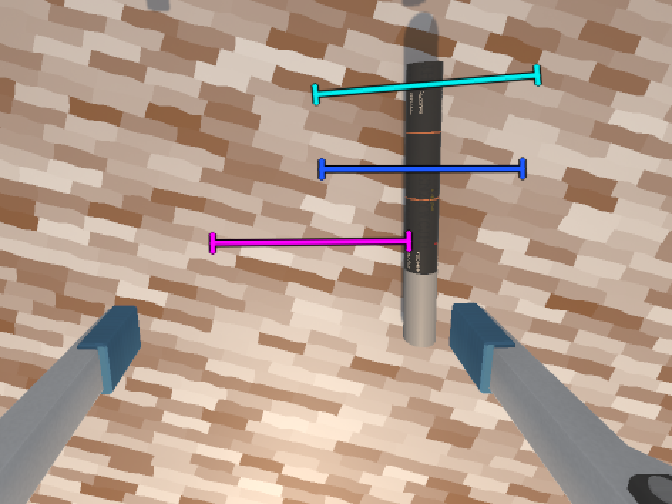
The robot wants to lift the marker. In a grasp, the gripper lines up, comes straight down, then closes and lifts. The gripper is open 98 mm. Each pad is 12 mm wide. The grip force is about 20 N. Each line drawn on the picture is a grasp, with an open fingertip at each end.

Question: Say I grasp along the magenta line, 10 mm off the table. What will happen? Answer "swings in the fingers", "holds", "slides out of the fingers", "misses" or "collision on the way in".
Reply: collision on the way in
